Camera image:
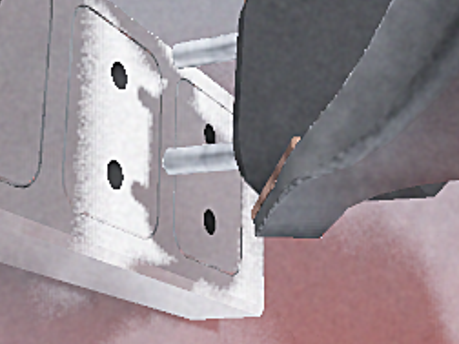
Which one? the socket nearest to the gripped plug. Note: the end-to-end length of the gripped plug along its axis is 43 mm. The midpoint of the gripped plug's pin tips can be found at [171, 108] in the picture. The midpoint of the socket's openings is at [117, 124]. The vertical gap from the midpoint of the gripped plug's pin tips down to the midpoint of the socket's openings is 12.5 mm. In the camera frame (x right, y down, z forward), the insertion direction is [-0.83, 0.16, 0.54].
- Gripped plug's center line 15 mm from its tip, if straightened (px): [253, 92]
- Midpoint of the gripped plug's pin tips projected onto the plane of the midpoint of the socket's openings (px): [110, 121]

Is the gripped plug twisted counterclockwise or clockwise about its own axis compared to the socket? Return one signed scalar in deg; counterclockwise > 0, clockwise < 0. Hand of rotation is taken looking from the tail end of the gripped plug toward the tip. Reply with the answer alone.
0

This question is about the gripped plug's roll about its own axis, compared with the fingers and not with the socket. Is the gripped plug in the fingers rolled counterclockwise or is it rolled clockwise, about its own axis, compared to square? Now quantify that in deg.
0 degrees

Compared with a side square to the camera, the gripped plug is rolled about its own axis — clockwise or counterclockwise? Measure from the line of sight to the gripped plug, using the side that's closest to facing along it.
Clockwise

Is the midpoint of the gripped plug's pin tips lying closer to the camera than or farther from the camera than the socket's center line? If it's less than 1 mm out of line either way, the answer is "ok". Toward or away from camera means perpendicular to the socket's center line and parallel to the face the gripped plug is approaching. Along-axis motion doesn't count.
Closer

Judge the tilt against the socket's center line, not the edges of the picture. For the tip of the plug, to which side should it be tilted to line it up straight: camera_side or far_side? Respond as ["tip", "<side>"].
["tip", "camera_side"]

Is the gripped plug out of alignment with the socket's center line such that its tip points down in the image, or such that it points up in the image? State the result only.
Up
